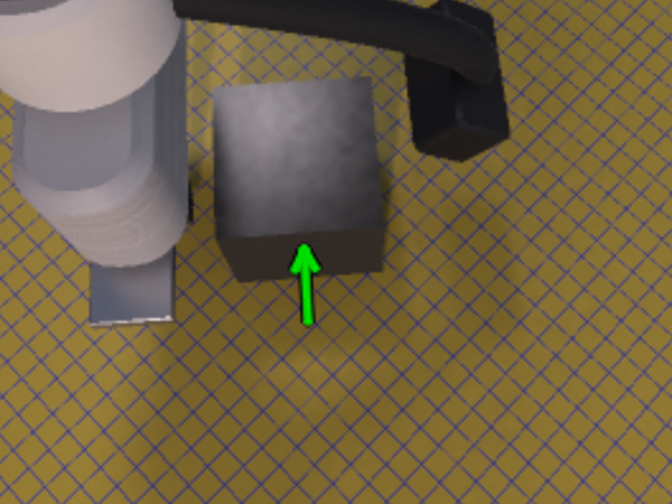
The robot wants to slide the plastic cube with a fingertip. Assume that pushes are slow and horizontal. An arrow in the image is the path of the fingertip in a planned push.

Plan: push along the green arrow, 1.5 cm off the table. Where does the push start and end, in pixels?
From (308, 321) to (304, 249)

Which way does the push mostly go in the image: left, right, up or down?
up

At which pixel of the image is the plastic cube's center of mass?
(301, 184)

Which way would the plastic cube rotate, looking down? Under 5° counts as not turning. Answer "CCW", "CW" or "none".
none
